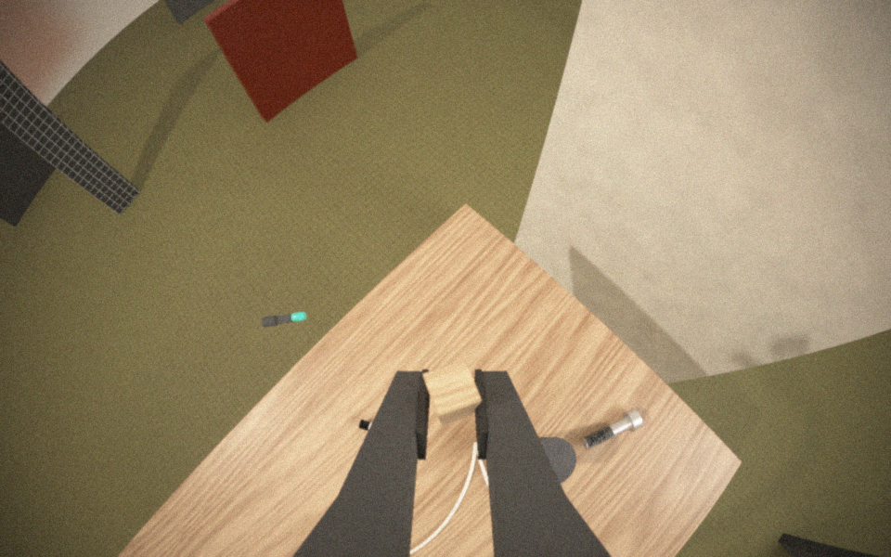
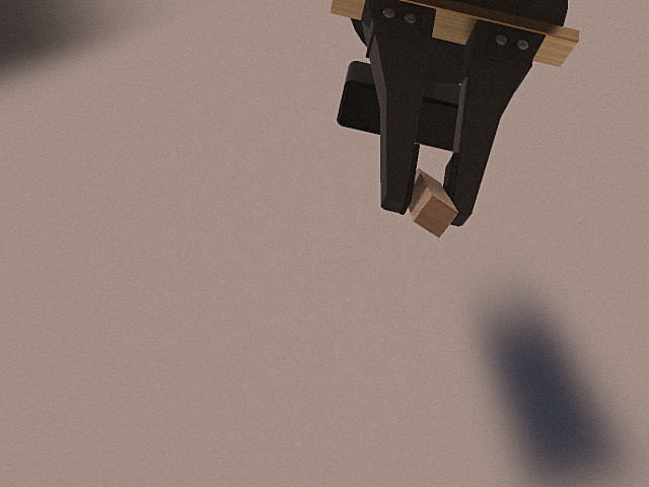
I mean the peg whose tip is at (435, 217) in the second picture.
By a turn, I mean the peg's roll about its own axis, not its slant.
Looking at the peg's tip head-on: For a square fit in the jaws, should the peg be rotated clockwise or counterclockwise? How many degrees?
20.2° counterclockwise
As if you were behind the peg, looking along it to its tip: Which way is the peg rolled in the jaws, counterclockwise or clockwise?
counterclockwise
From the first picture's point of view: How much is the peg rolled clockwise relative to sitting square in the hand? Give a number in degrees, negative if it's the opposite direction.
-20.2
